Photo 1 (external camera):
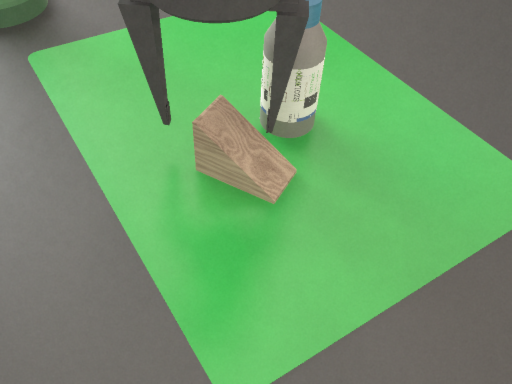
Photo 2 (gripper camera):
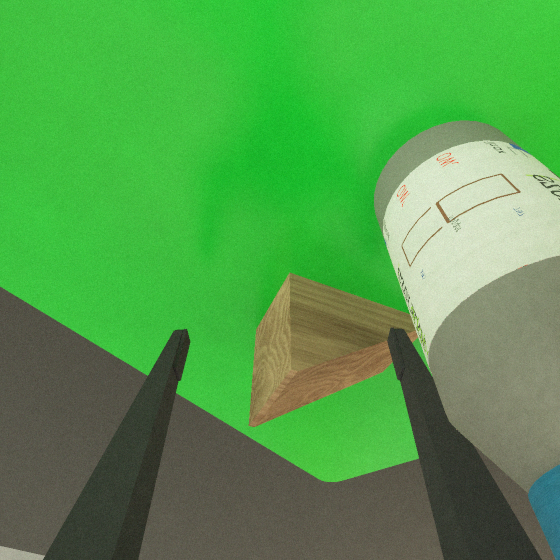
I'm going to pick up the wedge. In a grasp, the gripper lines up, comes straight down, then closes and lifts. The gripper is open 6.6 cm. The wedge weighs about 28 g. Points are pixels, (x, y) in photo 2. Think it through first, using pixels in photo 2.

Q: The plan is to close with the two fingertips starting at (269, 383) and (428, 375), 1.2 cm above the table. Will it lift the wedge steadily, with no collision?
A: Way in: clear.
The fingers overlap it by 0.7 cm from their tips.
They meet a corner or a slope.
That's too steep for friction to hold.
Answer: No
